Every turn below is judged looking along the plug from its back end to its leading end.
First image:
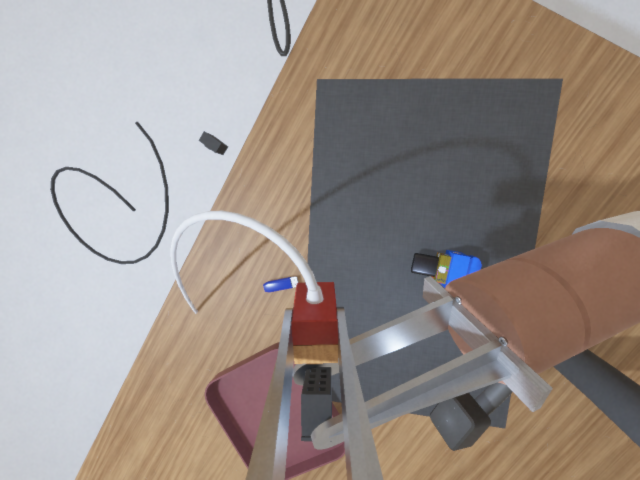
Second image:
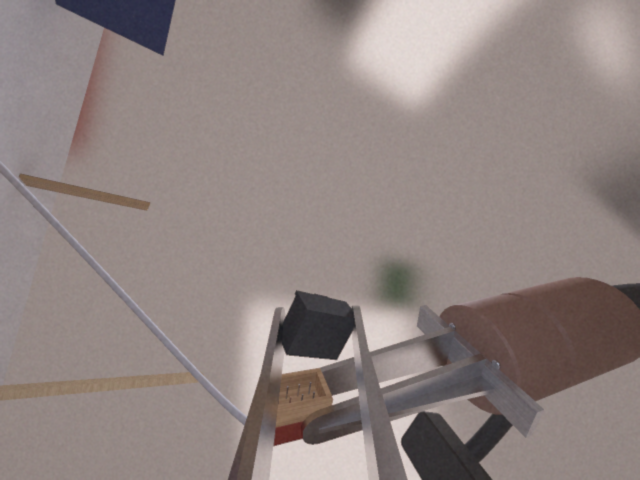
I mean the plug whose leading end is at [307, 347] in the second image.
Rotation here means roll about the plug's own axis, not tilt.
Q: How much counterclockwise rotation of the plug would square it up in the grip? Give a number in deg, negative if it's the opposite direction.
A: -25
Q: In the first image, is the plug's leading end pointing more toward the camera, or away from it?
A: Toward
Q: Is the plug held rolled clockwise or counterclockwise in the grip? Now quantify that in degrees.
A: Counterclockwise, 25°
